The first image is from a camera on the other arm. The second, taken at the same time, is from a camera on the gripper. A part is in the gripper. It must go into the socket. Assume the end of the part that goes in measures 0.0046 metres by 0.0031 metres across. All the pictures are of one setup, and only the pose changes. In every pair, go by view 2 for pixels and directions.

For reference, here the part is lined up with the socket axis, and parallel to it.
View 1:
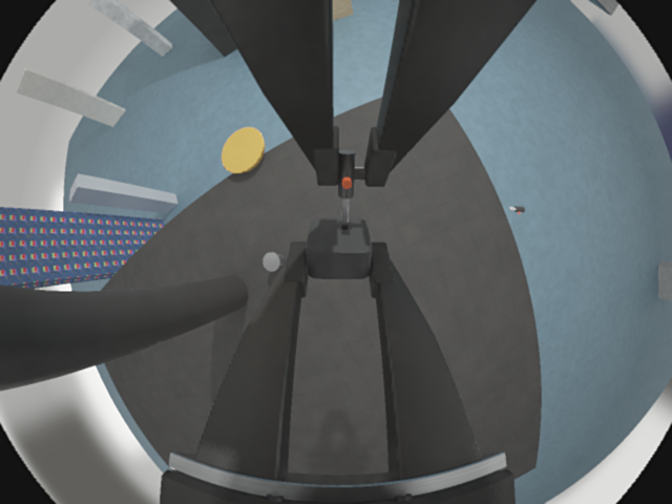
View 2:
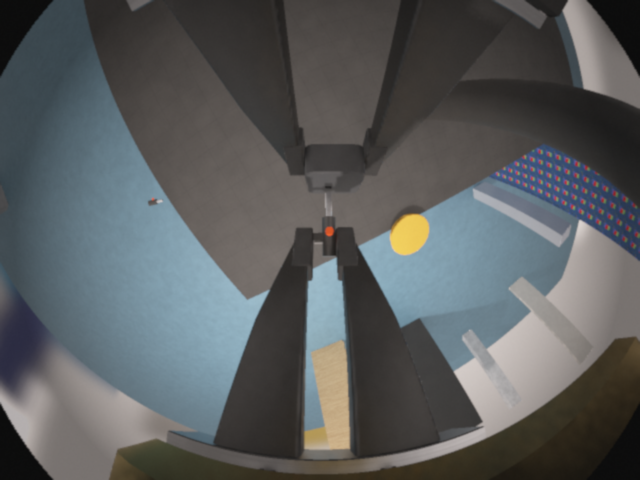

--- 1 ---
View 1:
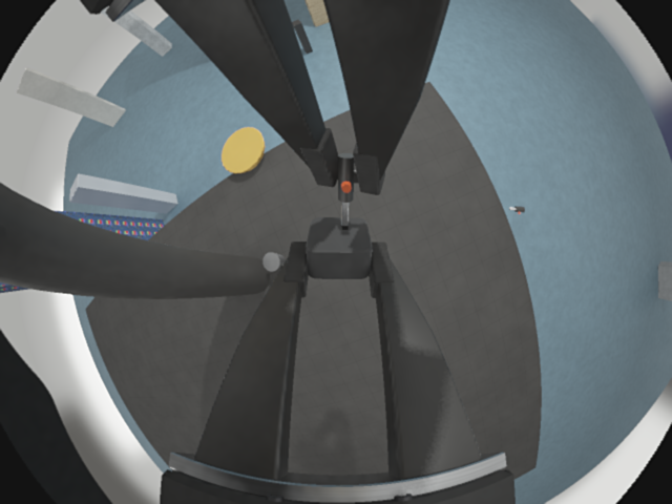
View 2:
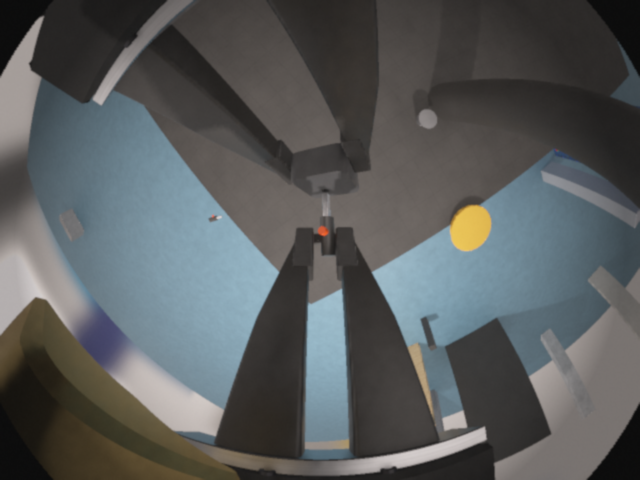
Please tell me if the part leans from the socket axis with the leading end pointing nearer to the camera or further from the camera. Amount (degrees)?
1 deg further
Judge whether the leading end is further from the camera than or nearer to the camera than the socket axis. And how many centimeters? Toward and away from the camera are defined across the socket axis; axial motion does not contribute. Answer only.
0.00 cm
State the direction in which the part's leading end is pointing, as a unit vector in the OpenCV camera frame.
[-0.04, -0.99, 0.13]

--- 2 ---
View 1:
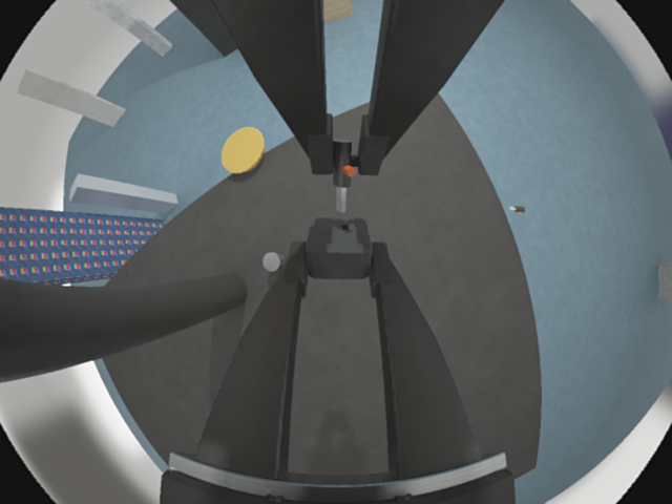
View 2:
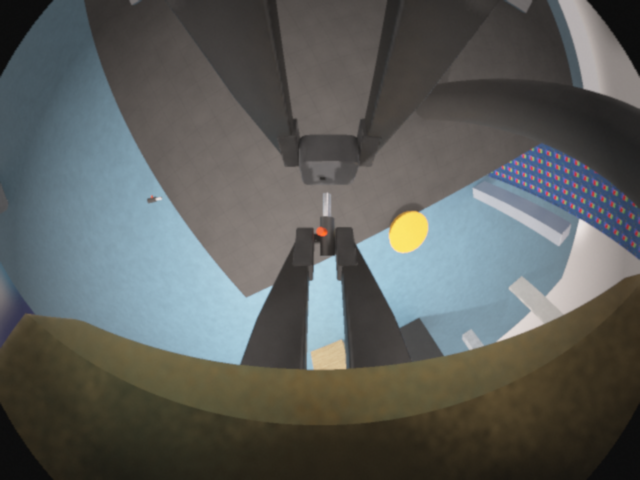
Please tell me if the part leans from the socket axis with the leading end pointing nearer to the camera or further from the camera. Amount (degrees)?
0 deg
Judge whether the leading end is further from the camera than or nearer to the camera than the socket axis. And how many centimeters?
0.10 cm further
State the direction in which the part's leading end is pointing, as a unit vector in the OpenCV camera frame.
[-0.01, -1.00, 0.09]

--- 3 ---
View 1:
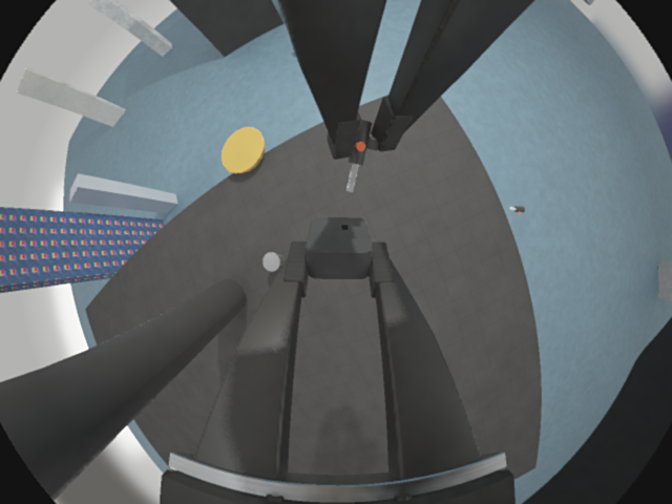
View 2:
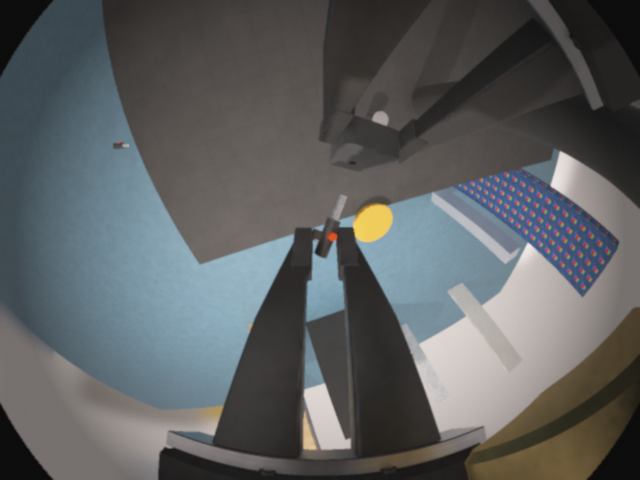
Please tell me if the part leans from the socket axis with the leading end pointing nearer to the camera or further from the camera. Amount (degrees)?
7 deg nearer
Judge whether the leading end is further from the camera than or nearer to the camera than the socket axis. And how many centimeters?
0.27 cm further
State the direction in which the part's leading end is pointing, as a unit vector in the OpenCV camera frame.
[0.36, -0.93, -0.13]
